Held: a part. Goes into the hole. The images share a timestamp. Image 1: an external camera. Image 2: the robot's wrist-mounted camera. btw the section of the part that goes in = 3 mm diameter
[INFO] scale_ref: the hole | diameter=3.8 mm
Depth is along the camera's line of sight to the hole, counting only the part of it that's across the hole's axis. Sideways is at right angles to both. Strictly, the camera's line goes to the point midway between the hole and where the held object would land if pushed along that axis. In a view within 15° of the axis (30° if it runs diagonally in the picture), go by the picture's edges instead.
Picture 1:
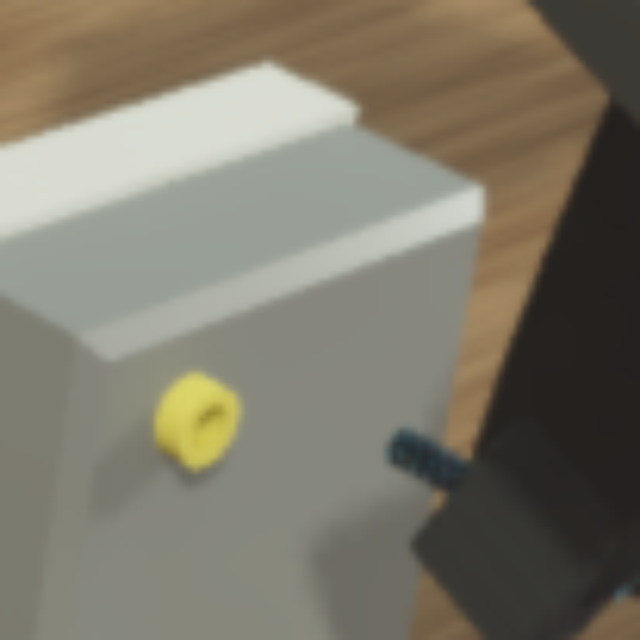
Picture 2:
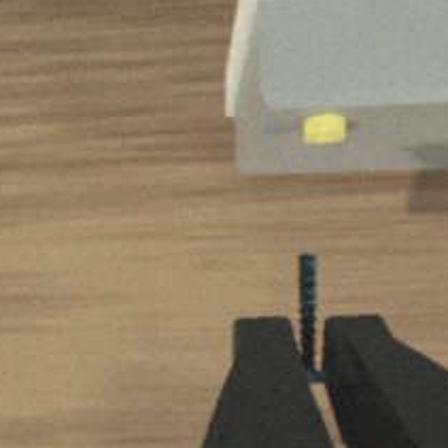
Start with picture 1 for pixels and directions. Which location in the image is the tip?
(398,445)
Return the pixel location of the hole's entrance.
(210,428)
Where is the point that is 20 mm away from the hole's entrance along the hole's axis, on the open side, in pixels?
(421,546)
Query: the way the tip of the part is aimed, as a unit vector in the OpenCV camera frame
[-0.68, -0.31, 0.66]
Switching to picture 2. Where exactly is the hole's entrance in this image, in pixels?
(324,137)
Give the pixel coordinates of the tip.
(307,253)
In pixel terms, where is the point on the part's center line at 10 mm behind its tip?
(307,320)
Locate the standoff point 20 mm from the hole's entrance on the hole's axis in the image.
(325,261)
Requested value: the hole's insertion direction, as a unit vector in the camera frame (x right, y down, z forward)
[-0.01, -1.00, -0.01]
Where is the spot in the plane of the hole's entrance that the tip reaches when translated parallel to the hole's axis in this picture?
(305,120)
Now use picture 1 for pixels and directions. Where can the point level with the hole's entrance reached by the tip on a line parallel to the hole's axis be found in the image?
(185,330)
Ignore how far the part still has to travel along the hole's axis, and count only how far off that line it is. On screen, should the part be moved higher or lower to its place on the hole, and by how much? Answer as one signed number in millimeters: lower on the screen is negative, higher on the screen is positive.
-5.4 mm
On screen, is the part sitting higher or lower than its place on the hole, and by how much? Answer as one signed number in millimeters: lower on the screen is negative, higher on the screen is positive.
+5.4 mm
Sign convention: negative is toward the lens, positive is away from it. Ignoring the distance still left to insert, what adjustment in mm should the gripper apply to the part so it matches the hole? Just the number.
9.0
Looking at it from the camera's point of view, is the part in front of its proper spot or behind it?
front
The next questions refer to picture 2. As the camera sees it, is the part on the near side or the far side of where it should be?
the near side
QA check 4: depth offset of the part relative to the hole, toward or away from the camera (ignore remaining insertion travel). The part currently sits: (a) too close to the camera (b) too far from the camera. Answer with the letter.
a
